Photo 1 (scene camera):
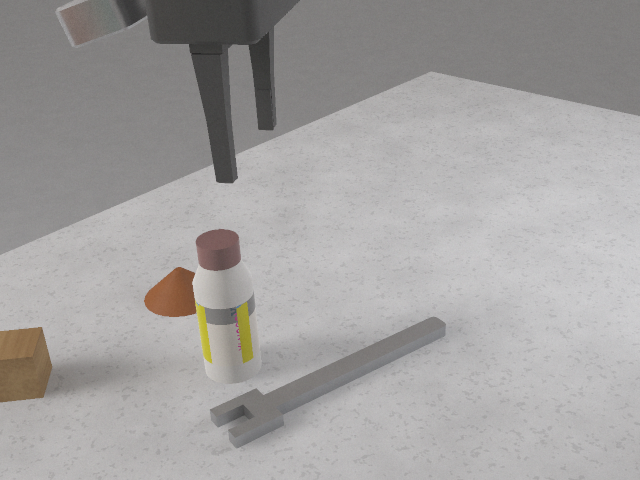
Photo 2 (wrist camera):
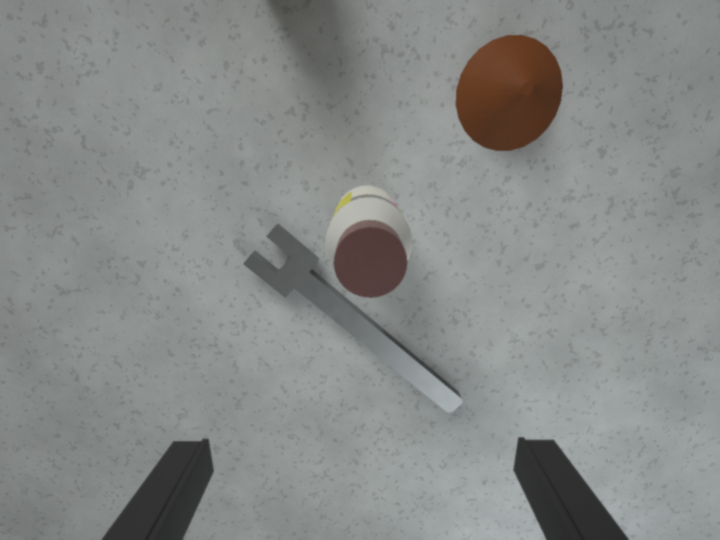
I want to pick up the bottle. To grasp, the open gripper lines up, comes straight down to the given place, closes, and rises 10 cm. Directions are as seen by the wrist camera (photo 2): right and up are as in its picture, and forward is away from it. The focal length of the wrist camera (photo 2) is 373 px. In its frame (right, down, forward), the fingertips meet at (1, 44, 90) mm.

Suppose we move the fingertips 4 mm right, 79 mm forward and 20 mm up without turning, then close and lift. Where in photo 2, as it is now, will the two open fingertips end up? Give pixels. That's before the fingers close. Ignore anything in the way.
(290, 324) and (451, 323)

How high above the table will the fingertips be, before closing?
84 mm

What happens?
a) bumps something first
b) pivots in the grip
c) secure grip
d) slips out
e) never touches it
e
